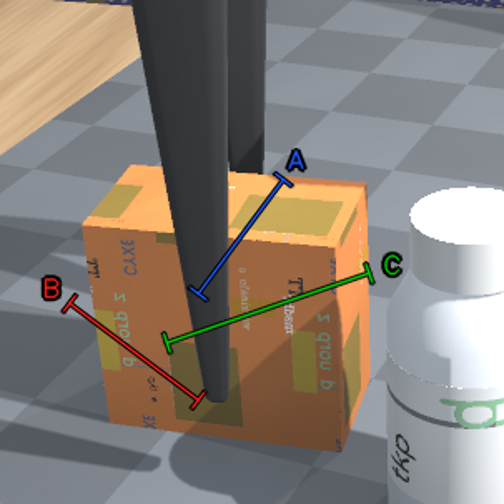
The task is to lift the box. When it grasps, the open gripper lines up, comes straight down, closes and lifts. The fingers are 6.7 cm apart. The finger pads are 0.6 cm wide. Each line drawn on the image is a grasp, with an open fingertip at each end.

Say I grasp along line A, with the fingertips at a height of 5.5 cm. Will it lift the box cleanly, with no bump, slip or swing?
Yes
